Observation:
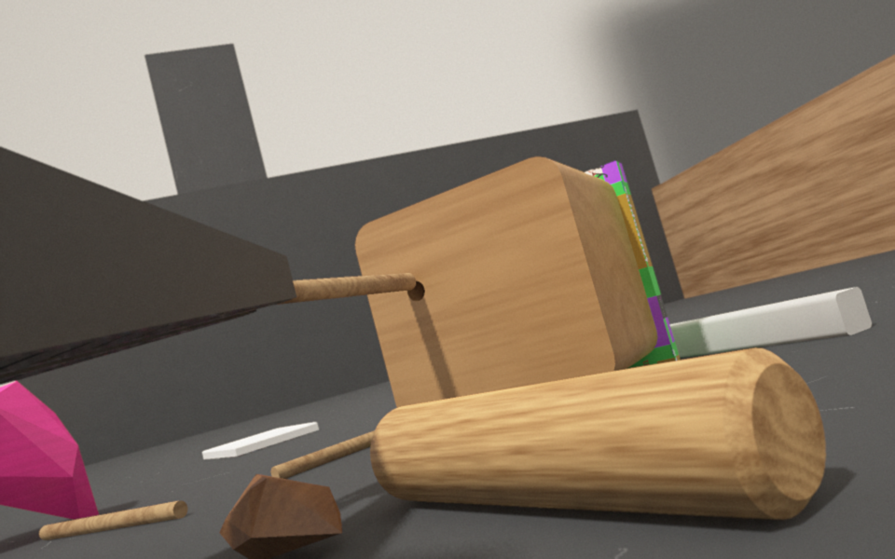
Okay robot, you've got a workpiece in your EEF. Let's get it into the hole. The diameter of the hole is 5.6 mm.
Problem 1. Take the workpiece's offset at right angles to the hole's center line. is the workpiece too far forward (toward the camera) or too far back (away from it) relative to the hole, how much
too far back, 1 mm
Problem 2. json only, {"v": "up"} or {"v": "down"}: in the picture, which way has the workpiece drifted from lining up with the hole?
{"v": "up"}
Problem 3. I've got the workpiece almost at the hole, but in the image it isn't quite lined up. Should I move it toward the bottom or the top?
bottom
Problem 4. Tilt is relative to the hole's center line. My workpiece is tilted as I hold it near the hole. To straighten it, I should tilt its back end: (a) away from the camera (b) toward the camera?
b
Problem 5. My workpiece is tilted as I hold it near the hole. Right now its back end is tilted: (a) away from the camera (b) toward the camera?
a
